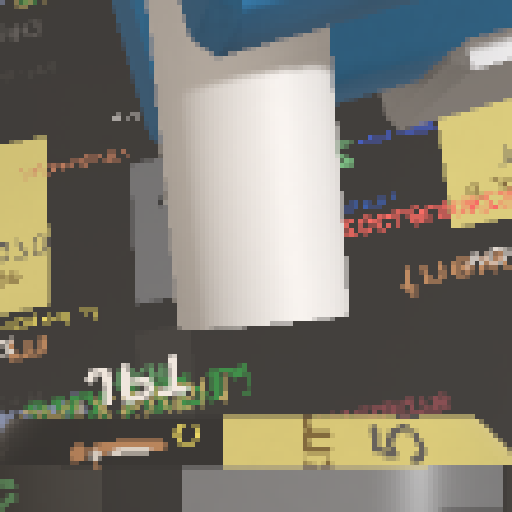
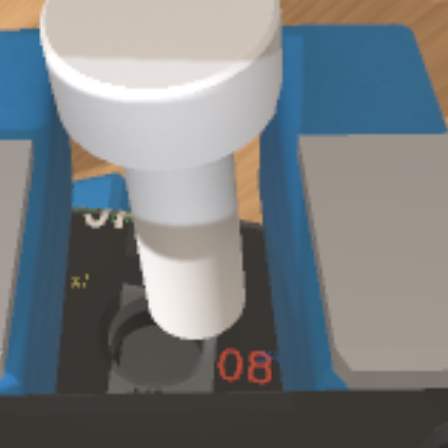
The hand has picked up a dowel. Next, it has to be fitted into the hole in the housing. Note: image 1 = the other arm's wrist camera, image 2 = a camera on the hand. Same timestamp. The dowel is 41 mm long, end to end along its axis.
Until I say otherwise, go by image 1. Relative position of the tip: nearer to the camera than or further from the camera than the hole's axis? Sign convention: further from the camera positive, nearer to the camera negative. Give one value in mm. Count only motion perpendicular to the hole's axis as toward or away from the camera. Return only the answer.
4.2

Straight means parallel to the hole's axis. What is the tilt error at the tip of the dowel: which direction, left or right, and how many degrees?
Right, 5°
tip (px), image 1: (263, 321)
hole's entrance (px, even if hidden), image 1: (290, 421)
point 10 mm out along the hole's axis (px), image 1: (290, 244)
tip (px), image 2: (196, 297)
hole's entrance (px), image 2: (156, 332)
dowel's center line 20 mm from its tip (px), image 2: (180, 175)
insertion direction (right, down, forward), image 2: [0.01, 0.64, 0.77]
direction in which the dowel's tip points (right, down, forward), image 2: [0.10, 0.71, 0.70]
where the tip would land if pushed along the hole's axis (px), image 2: (195, 323)
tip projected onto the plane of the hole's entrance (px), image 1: (263, 421)
